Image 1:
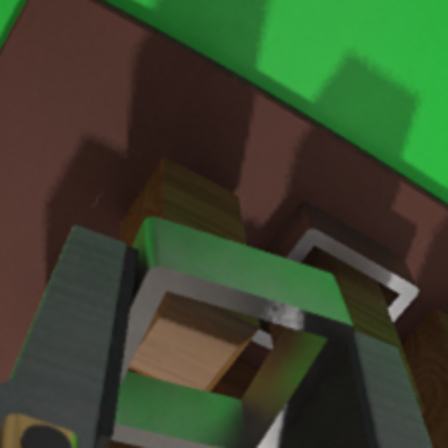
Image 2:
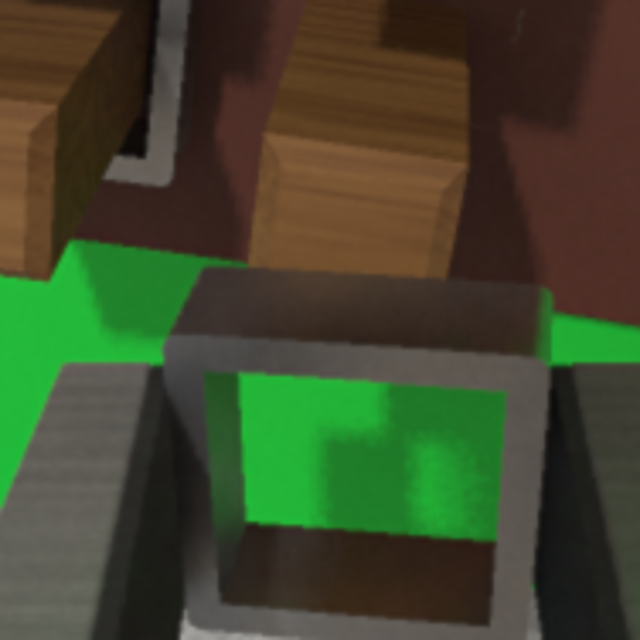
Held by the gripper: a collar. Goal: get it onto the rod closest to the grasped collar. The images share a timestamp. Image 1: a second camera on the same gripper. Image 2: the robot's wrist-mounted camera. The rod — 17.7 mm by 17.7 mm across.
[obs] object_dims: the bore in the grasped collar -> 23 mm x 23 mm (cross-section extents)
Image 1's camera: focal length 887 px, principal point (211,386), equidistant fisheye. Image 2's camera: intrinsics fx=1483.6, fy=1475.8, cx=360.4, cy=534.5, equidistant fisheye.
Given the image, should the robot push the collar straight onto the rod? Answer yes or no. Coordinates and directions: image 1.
No. Swing the collar's rear end 4° left and 2° towards the camera, pivoting on its leading end. Turn it 8° clockwise, as seen from its rear end. Move the collar 3 mm left and 12 mm away from the camera. Then slide it straight on.

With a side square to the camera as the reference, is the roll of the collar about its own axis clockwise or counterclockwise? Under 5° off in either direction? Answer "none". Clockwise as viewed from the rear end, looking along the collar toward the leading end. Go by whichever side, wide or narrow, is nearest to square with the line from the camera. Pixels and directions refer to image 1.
clockwise
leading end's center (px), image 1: (203,325)
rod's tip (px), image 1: (185,351)
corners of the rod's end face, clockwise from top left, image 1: (169,303), (244,339), (199,396), (127,364)
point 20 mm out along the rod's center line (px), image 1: (188,435)
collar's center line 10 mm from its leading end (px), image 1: (211,370)
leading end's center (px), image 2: (372,424)
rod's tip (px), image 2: (350,248)
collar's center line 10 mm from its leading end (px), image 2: (356,489)
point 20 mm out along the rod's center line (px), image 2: (333,363)
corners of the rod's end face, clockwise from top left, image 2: (282,166), (441,190), (415,327), (264,304)
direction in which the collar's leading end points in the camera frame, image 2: [0.13, -0.59, 0.79]
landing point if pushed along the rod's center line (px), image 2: (378,366)
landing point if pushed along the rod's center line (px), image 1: (200,288)

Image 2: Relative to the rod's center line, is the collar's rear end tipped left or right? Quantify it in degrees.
left, 4°
